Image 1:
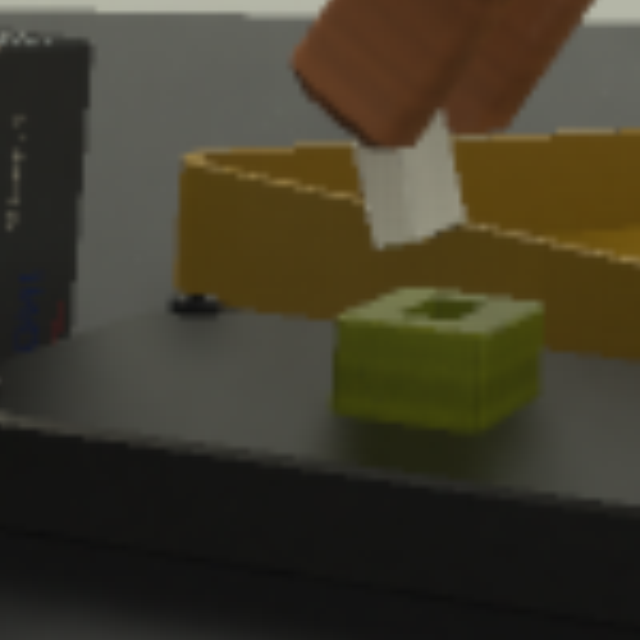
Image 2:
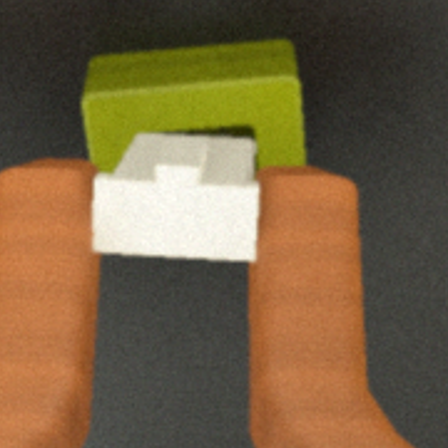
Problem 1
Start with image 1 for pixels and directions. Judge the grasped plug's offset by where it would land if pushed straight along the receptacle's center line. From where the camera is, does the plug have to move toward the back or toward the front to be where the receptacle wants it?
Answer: front
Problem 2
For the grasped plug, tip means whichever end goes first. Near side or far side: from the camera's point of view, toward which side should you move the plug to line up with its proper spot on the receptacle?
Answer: Near side
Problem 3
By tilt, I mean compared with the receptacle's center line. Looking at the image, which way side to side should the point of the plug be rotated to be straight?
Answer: Left
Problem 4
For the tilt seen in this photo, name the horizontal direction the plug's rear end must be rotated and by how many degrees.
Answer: Right, 16.0°
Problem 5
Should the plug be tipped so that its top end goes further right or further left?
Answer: right
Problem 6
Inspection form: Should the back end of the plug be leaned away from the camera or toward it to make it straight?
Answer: The back end should be leaned 2.8° toward the camera.
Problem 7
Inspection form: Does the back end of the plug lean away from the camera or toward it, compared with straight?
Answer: The back end leans 2.8° away from the camera.
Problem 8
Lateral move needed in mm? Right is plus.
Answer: 3 mm
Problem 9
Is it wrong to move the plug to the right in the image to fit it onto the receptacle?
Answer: No
